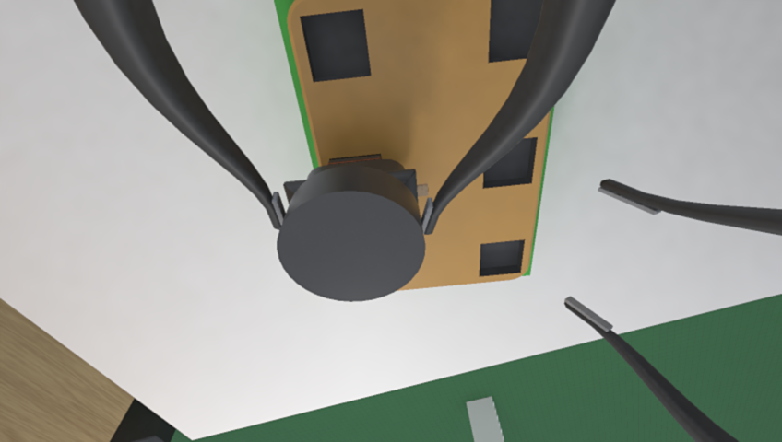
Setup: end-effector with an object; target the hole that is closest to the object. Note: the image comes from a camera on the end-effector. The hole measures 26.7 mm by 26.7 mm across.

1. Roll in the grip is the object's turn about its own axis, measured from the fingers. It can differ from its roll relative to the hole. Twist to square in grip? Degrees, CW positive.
+9°
